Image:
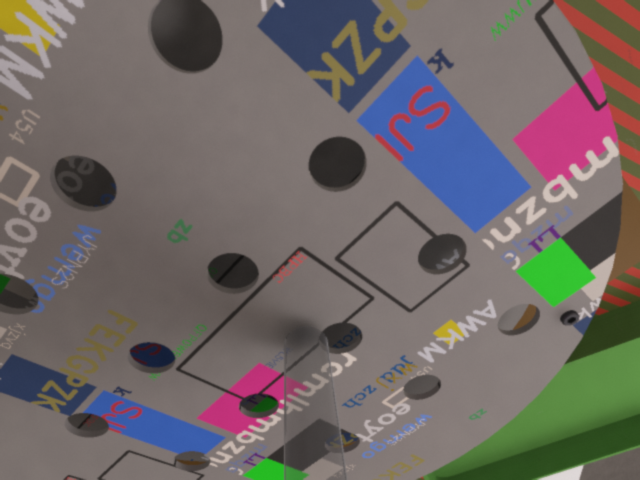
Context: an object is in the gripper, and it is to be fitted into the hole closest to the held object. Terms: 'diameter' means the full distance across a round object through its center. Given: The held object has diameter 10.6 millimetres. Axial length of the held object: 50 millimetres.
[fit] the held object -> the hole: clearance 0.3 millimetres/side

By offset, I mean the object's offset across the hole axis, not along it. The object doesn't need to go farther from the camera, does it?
Yes, it does.
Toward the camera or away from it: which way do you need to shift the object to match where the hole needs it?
Away
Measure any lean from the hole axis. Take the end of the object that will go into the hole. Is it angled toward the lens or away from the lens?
Away from the lens
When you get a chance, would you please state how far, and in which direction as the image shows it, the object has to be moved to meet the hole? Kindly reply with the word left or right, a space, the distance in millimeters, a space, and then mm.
right 8.7 mm
